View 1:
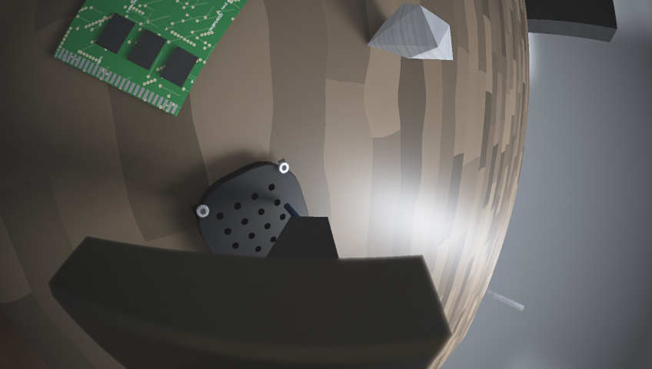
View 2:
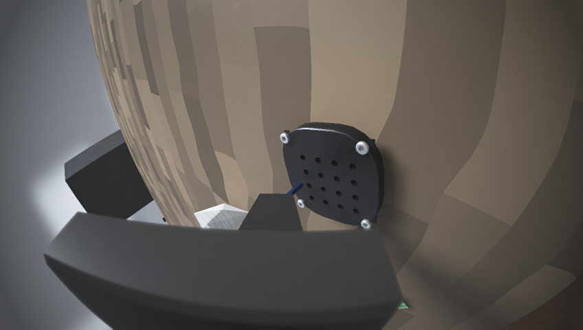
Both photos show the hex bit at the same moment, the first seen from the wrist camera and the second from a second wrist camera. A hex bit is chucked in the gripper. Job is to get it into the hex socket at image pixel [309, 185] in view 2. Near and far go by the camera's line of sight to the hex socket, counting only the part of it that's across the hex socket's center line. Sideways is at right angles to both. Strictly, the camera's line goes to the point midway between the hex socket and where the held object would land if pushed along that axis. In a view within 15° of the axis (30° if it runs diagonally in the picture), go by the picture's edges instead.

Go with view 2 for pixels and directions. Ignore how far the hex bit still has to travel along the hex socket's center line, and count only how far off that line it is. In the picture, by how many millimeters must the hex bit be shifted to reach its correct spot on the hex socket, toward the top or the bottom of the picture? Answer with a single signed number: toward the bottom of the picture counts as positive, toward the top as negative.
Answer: +3 mm

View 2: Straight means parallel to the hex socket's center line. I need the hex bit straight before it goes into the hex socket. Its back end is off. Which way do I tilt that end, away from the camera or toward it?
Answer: Away from the camera.
